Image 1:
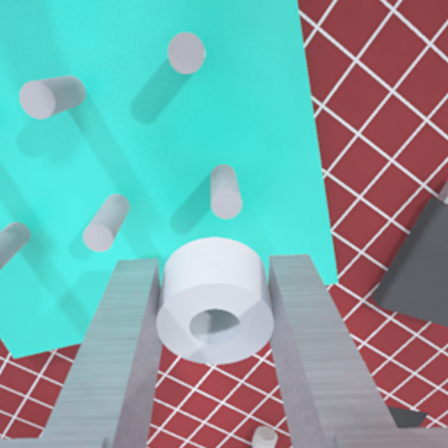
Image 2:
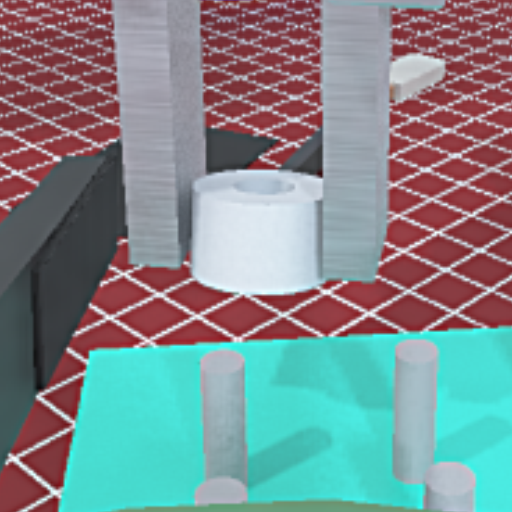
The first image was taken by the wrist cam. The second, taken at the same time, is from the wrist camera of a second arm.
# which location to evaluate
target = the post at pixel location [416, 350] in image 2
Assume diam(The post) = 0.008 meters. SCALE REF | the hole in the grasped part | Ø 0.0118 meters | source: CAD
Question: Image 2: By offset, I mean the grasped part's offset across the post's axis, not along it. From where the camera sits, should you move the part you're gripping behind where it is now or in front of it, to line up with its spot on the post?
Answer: In front
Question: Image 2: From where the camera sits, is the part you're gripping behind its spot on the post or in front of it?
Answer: Behind
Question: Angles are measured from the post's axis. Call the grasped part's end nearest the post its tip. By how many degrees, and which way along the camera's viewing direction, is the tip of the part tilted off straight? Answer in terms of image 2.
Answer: 11° toward the camera
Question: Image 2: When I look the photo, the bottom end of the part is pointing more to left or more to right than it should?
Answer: left
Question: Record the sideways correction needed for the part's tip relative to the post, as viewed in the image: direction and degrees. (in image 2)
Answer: Right, 2°
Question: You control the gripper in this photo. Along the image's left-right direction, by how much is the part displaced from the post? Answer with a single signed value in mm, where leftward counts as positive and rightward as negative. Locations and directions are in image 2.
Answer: +29.1 mm
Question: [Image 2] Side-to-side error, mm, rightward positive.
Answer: -29.1 mm
